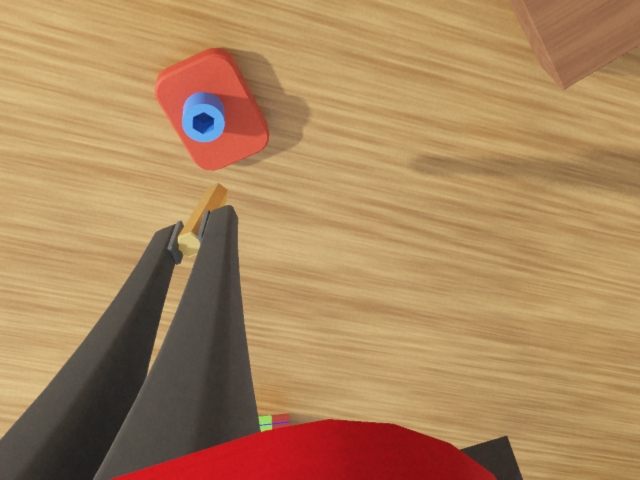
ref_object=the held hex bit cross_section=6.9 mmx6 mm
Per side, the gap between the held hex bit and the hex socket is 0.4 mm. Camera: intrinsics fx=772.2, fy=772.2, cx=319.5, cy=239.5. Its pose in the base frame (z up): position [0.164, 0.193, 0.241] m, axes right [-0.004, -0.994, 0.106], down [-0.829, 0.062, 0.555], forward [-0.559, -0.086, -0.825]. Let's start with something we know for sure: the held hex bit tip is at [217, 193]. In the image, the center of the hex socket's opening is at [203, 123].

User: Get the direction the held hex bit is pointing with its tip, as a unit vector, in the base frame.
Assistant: [-0.24, -0.14, -0.96]
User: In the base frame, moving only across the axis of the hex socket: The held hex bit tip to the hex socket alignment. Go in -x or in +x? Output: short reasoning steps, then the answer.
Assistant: Move right ≈ -4.8 mm, along [-0.10, -0.99, 0.00]
Move away from the camera ≈ -12.0 mm, along [-0.99, 0.10, 0.00]
x: -4.8 × -0.1 + -12.0 × -0.99 = 12.4 mm
Answer: +x
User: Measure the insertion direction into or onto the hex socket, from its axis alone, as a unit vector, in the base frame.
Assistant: [0.00, 0.00, -1.00]
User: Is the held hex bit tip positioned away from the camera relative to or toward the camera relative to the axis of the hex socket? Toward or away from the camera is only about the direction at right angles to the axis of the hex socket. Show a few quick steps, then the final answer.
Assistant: Tip at [217, 193], hex socket at [203, 123]
Gap along the axis ≈ 22.7 mm
Pushed straight in, it lands at [217, 157]
Its miss has a component of 34.0 px away from the camera
Scale that way ≈ 2.83 px/mm
Offset = 34.0 / 2.83 = 12.0 mm
Answer: away
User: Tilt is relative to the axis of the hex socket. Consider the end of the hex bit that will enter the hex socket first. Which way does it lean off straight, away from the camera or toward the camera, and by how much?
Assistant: Away from the camera, 13°
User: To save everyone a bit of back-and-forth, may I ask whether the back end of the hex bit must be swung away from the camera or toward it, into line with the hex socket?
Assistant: Away
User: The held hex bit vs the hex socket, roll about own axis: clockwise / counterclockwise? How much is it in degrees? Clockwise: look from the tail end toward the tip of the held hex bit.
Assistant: 2° clockwise
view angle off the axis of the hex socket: 25°
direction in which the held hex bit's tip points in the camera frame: [0.03, -0.35, 0.94]
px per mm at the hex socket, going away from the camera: 2.9
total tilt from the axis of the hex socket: 16°
